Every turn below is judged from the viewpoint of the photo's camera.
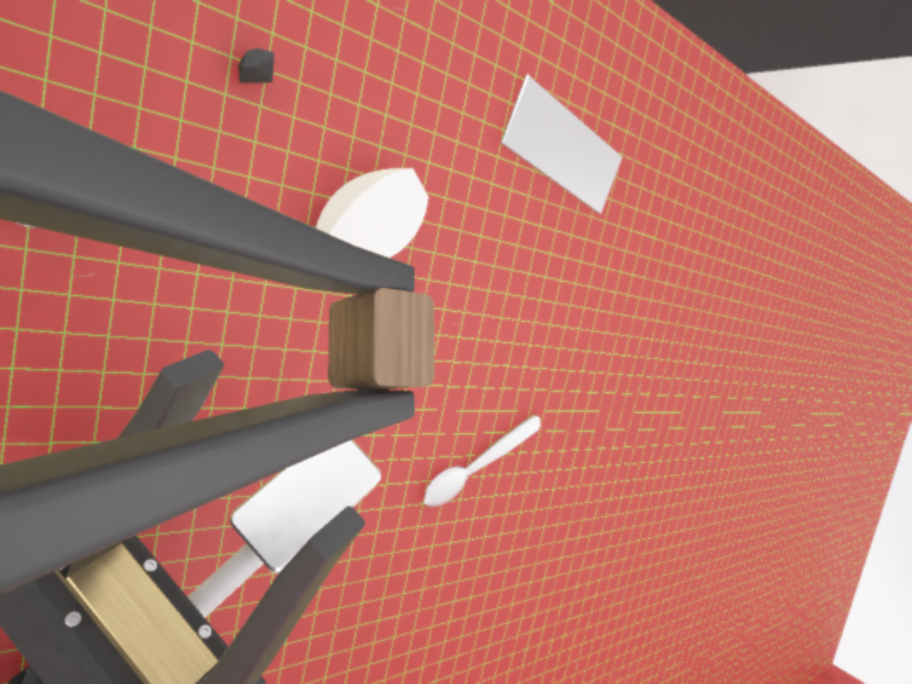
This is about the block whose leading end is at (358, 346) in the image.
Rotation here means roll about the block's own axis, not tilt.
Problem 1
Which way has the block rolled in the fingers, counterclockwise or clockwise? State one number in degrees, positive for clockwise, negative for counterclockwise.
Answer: 3.9
